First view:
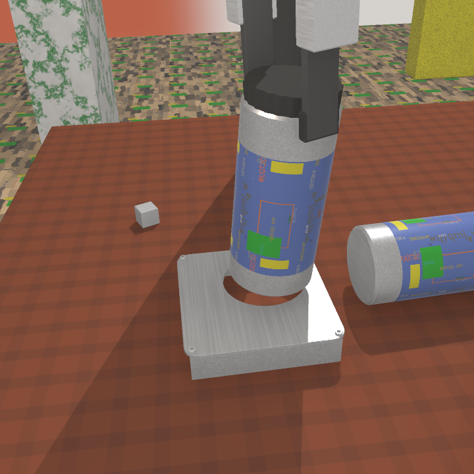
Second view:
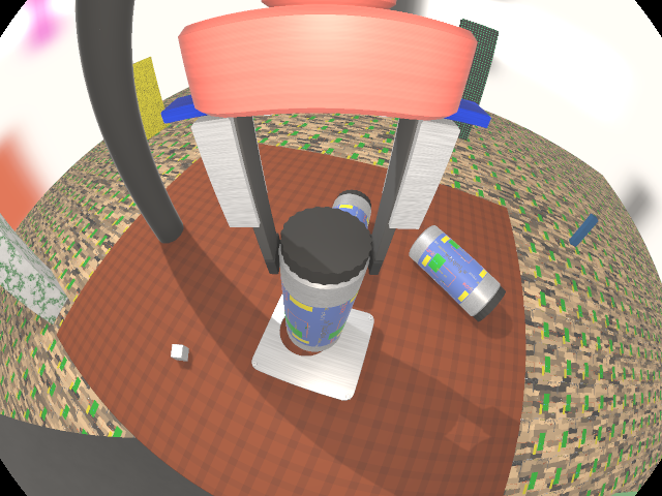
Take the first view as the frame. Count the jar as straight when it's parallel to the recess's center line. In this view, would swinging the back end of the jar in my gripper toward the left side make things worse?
No

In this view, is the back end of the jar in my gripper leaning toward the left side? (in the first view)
No

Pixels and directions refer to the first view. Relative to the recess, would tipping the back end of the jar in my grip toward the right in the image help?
No

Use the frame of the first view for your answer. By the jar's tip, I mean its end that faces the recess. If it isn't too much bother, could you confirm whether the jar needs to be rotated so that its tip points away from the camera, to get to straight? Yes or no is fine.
No

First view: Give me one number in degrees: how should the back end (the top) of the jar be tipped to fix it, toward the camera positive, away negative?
-3°

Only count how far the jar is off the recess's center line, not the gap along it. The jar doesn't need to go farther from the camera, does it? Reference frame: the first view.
Yes, it does.

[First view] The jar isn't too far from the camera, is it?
No, it isn't.

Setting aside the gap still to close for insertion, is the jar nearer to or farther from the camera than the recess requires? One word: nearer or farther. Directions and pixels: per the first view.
nearer

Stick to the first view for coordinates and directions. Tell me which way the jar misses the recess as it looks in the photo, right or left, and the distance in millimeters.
Right, 4.7 millimeters

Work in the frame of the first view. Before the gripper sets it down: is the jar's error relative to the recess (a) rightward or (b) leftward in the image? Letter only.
a

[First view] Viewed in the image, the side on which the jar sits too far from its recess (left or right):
Right
